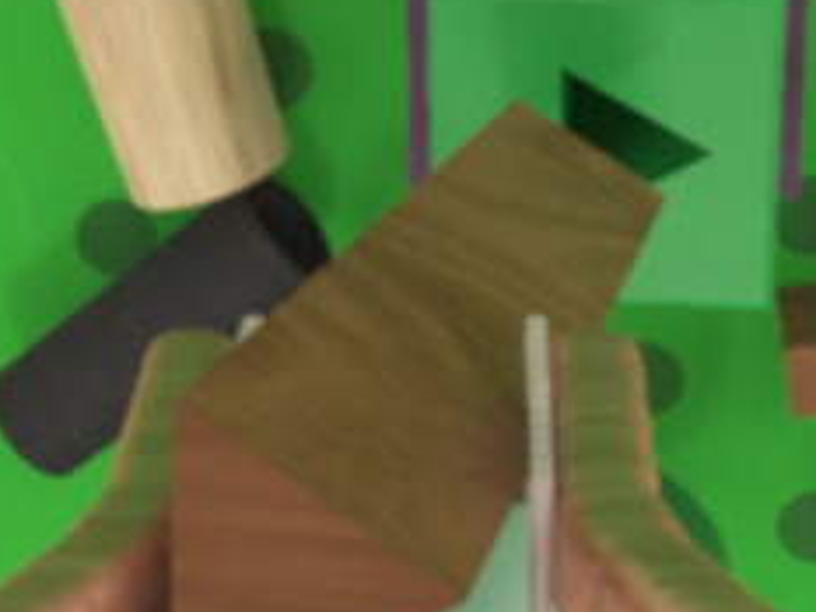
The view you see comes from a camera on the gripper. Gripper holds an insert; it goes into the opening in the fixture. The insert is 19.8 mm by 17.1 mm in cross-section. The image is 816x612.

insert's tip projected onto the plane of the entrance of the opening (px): (567, 148)
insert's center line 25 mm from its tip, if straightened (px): (557, 291)
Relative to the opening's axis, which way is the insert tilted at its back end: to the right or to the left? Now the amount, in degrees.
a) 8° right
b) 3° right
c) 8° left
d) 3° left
c
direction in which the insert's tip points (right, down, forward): [0.20, -0.07, 0.98]
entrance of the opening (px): (611, 151)
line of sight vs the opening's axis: 22°
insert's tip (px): (564, 188)
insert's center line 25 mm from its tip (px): (523, 243)
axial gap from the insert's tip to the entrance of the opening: 11.9 mm
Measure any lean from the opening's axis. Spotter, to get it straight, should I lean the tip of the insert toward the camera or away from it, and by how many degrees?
Toward the camera, 11°
